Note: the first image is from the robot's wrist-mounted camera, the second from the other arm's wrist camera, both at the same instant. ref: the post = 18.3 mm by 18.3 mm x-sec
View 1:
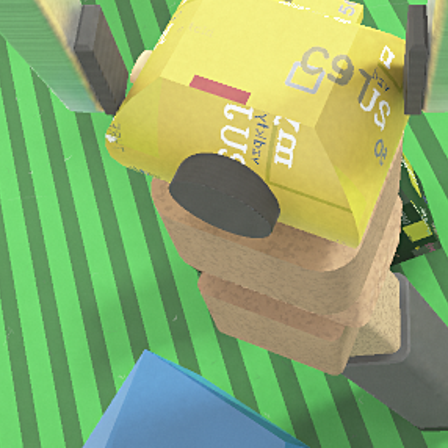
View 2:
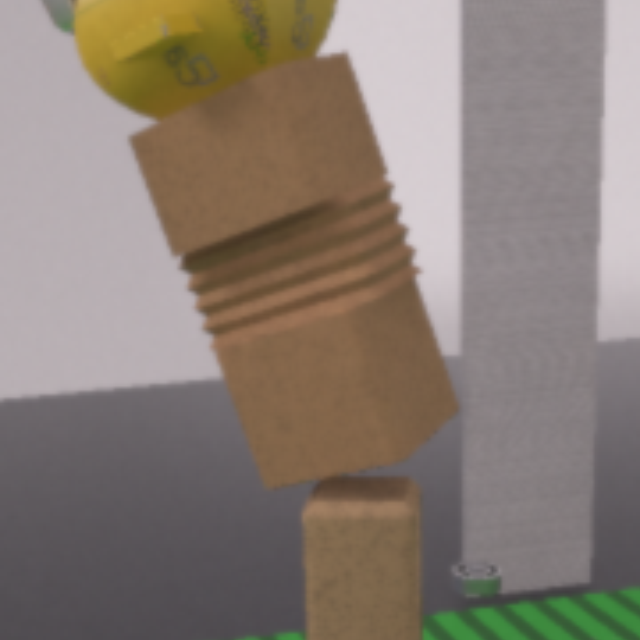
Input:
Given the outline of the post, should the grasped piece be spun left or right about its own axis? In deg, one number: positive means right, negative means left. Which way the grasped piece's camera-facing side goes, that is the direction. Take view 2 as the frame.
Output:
20
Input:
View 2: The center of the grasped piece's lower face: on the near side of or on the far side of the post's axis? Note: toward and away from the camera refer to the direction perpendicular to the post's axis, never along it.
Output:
far side
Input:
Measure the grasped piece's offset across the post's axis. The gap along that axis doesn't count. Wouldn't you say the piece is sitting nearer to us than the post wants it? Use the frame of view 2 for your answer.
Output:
No
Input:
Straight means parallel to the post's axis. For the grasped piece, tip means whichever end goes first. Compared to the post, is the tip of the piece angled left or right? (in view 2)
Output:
Right.
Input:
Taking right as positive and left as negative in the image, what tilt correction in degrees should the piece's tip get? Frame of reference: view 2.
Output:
-17°
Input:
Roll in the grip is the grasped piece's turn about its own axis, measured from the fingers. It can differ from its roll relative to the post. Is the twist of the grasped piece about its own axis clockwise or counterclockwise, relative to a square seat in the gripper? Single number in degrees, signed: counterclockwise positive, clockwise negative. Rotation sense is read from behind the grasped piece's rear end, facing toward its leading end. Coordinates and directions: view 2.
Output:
-20
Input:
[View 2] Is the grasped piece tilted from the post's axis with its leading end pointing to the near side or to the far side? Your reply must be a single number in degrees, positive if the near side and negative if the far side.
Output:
1
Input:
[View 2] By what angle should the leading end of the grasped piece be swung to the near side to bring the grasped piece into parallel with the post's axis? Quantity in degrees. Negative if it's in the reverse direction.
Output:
-1
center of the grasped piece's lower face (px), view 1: (302, 289)
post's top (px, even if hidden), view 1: (311, 269)
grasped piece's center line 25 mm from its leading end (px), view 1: (294, 245)
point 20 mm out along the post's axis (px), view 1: (275, 235)
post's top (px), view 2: (362, 488)
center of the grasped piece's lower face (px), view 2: (363, 449)
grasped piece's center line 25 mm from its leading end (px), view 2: (314, 310)
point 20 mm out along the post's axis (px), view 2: (359, 369)
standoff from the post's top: 5.1 mm
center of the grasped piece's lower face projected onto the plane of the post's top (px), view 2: (364, 478)
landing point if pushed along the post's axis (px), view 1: (311, 297)
